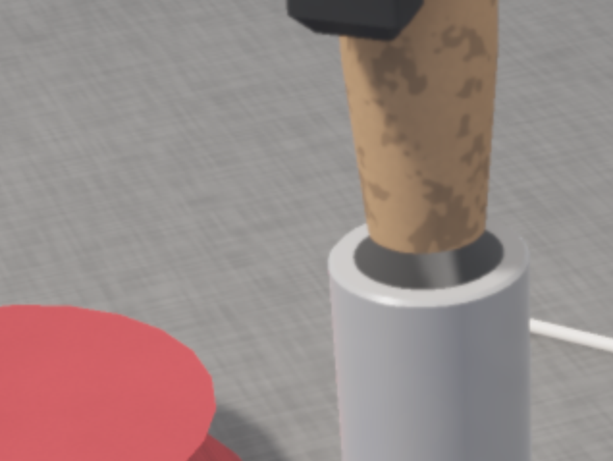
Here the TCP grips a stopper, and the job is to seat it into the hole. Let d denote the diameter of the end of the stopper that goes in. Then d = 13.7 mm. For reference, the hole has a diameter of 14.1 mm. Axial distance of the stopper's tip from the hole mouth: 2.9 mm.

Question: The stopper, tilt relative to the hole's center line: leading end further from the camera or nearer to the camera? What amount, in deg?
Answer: Further, 0.2 deg
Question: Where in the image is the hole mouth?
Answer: (428, 253)
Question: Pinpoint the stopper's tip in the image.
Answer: (426, 225)
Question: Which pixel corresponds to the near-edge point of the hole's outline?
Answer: (430, 290)
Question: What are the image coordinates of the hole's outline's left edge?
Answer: (353, 257)
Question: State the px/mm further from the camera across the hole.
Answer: 5.0
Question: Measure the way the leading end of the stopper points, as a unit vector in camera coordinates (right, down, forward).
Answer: [0.04, 0.80, 0.60]
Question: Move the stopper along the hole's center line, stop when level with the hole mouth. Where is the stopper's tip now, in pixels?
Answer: (427, 253)
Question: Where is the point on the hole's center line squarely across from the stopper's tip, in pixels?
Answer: (427, 225)
